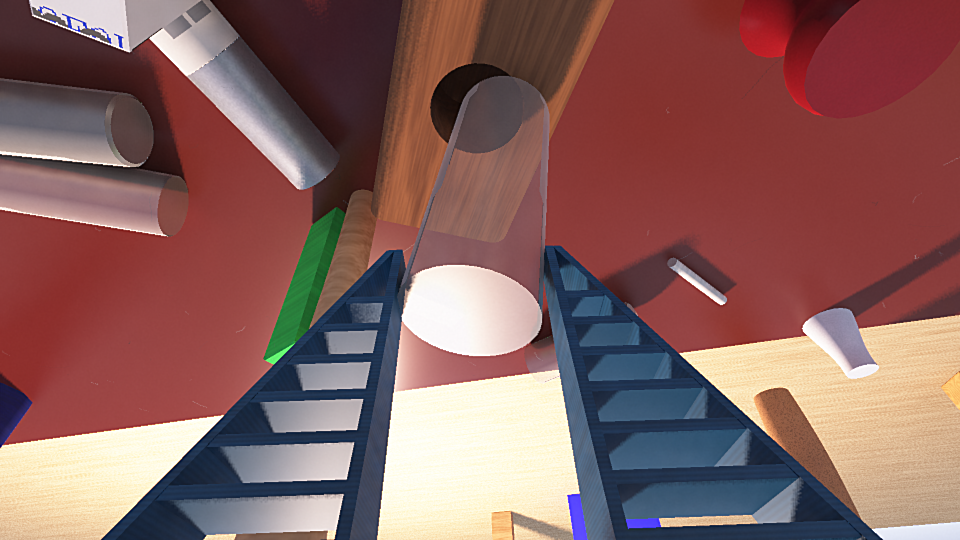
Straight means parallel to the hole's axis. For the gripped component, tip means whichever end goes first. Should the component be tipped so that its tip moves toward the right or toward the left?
Its tip should move toward the left.
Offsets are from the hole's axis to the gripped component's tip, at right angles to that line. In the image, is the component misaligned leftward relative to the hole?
No
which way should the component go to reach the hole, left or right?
left
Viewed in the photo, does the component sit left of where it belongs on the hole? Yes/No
No
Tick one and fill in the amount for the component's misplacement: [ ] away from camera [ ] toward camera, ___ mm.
Away from camera, 1.6 mm
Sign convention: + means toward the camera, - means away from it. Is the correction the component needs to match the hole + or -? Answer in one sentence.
The correction is +.
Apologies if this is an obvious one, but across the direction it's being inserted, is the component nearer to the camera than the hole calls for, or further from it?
further
